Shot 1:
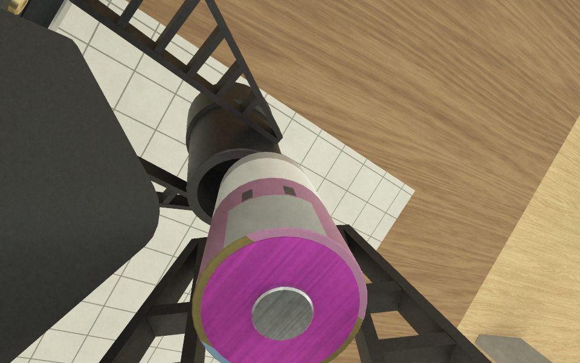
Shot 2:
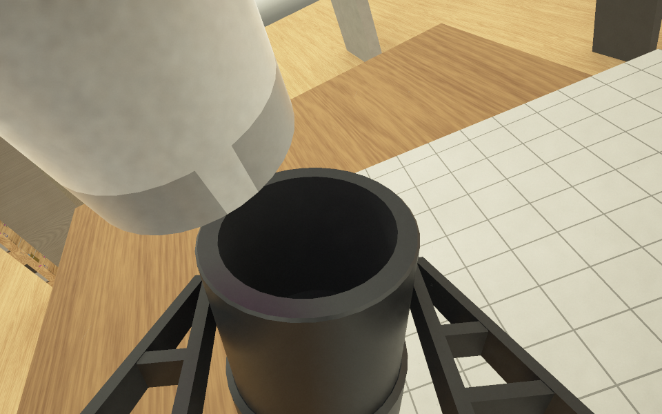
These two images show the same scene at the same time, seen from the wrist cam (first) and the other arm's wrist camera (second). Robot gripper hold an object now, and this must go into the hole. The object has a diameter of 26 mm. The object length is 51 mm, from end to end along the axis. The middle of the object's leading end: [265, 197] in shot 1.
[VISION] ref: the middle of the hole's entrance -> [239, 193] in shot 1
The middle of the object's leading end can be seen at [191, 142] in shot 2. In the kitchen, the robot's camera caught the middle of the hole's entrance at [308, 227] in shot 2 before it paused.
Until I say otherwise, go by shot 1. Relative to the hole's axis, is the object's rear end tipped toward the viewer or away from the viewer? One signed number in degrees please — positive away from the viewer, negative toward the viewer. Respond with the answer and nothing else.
-20
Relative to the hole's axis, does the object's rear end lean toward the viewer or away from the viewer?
Toward
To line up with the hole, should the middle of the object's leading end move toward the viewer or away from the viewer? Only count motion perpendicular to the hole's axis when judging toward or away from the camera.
Away
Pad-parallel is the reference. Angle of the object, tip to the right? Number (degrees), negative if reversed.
-2
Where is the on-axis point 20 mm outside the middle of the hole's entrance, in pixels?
[245, 235]
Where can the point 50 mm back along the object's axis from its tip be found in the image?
[282, 310]
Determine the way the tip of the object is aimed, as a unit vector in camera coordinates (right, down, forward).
[-0.11, -0.29, 0.95]
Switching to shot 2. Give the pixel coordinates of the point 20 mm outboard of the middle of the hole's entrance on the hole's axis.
[299, 109]
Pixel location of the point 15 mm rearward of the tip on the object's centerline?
[114, 31]
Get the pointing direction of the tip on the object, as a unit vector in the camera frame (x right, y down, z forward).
[0.19, 0.54, 0.82]
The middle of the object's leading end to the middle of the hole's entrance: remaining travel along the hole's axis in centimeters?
1.82 cm
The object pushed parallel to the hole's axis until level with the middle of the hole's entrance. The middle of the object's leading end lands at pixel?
[220, 249]
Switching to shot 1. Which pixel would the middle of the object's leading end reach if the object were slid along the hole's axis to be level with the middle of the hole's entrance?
[258, 161]
